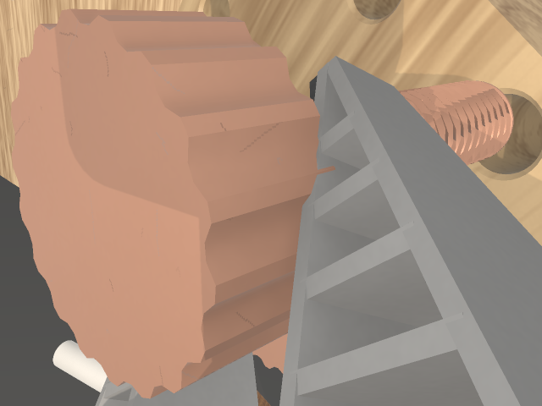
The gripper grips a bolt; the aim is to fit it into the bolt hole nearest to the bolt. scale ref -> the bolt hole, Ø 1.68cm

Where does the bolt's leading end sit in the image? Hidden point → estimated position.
(475, 120)
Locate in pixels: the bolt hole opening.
(501, 134)
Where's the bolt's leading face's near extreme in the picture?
(512, 115)
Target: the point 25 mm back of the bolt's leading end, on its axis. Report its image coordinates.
(405, 137)
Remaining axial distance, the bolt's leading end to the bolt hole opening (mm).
9.8 mm
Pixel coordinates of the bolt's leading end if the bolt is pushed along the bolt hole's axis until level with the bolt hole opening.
(501, 118)
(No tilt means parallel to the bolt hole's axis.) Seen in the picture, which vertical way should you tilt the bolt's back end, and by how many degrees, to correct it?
Up, 4°
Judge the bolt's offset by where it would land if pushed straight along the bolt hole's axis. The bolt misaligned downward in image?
No
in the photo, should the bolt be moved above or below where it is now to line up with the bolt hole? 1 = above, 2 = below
2
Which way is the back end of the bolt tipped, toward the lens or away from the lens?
Toward the lens
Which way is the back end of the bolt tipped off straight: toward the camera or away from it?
The back end is tipped toward the camera.
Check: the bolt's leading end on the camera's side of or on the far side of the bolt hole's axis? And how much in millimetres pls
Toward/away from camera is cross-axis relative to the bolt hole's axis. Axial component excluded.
0.2 mm to the camera's side
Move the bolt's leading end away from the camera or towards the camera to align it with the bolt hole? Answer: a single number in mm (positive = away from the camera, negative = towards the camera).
0.2
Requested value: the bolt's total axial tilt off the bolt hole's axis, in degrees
6
